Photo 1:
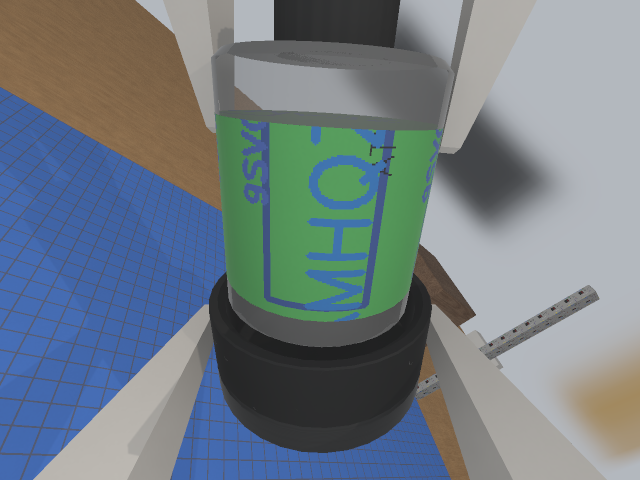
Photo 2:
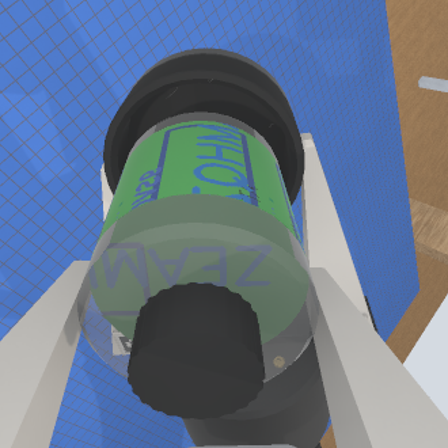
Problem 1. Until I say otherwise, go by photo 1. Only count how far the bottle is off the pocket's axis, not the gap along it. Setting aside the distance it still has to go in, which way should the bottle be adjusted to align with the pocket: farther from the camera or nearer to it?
Farther
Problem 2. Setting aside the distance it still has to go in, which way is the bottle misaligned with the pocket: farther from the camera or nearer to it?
Nearer
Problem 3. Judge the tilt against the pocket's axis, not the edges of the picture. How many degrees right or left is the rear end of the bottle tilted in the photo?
2.6° right.
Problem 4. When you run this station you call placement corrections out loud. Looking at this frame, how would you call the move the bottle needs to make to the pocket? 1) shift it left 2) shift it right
2
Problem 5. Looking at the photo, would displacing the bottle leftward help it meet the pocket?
No
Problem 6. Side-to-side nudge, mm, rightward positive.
0.8 mm
